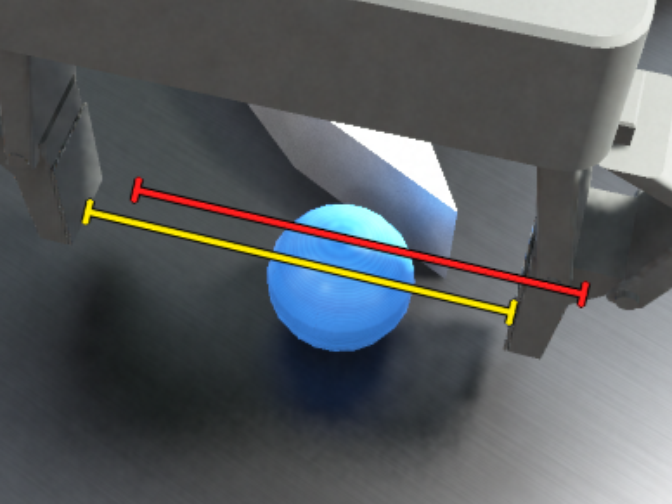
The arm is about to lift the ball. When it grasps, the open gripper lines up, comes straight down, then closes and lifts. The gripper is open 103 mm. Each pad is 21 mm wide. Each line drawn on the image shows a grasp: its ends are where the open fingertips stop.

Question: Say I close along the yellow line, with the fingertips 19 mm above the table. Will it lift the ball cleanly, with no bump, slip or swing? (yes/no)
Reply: yes
